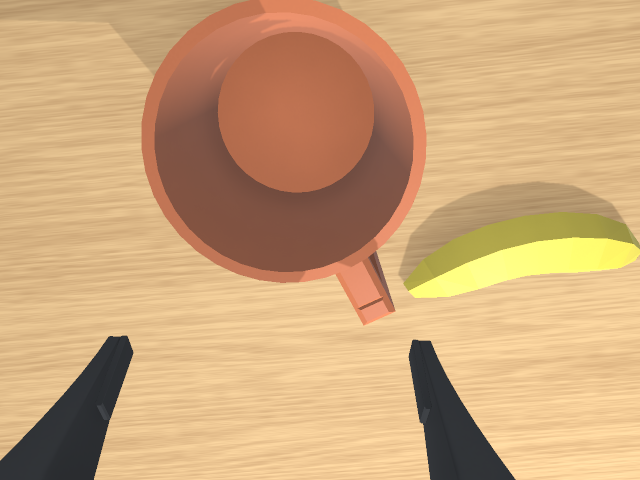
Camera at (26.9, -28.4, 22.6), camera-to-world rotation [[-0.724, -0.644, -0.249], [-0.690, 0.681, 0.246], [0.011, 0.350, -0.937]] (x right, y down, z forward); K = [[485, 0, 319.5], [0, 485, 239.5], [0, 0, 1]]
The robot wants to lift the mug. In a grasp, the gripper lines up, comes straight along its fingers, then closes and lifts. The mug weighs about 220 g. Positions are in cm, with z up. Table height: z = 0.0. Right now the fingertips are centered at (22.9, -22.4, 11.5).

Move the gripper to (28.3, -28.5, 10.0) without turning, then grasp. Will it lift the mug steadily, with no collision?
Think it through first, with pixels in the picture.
Open fingertips: (118, 8) and (432, 16)
Their height above the table: 10.0 cm
Way in: clear.
Between the pads: nothing. They close 0.4 cm short of it.
Answer: No.

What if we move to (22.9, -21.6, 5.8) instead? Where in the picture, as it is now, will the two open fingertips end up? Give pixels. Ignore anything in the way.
(170, 273) and (365, 276)

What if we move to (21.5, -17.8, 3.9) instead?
(155, 333) and (322, 336)

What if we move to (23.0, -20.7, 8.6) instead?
(128, 326) and (353, 329)

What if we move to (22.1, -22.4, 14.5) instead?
(110, 444) and (461, 447)

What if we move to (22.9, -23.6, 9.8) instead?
(175, 286) and (429, 290)
